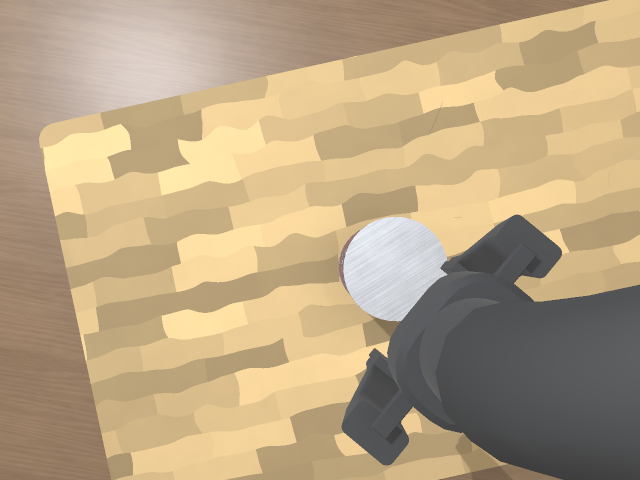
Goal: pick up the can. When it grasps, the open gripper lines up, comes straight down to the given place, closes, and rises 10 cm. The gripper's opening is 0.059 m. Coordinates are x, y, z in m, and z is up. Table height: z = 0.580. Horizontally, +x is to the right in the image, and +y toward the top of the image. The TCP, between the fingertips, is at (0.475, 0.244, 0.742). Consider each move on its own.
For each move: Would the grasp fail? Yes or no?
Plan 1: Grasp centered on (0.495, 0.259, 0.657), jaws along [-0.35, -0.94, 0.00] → Yes
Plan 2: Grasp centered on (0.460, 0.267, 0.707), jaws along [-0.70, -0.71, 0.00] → Yes
